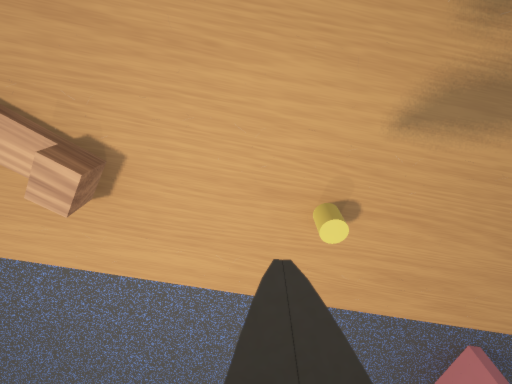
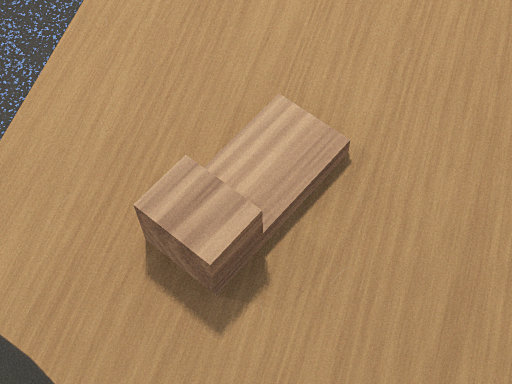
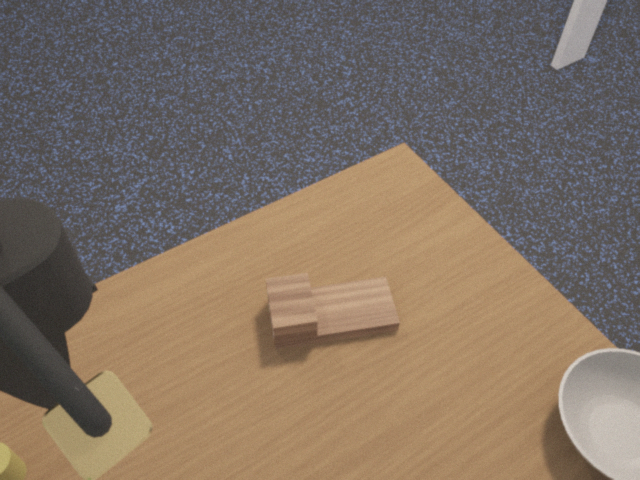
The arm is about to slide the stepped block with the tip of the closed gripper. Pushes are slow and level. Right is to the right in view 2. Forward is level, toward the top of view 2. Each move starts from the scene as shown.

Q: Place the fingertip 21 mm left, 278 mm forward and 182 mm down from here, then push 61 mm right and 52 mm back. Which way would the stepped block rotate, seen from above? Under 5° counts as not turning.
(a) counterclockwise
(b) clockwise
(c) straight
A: a

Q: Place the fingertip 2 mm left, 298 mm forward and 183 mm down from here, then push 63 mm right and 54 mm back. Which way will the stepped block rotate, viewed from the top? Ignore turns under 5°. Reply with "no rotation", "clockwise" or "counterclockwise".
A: clockwise

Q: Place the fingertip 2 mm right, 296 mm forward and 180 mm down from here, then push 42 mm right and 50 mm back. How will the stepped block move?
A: It slides, and turns clockwise by about 40° (seen from above).

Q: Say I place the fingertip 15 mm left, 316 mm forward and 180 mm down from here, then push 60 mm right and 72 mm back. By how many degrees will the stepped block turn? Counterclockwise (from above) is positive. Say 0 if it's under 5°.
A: -43

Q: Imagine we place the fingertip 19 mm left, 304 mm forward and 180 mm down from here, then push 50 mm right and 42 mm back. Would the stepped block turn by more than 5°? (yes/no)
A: yes

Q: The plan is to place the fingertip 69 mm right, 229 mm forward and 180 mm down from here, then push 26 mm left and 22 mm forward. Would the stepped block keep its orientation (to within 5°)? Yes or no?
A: No

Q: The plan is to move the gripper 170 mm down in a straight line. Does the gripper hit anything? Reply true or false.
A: false

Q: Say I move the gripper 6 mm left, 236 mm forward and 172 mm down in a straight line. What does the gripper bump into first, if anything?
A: The stepped block

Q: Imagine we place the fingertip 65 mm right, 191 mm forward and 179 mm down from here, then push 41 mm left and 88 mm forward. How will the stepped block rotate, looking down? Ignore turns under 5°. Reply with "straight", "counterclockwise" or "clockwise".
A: counterclockwise

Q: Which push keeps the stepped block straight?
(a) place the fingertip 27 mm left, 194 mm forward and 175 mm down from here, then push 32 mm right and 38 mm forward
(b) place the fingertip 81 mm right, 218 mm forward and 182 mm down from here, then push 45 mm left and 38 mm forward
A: (a)

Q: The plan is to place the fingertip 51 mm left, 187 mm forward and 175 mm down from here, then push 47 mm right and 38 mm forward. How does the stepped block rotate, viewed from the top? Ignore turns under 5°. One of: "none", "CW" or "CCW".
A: none
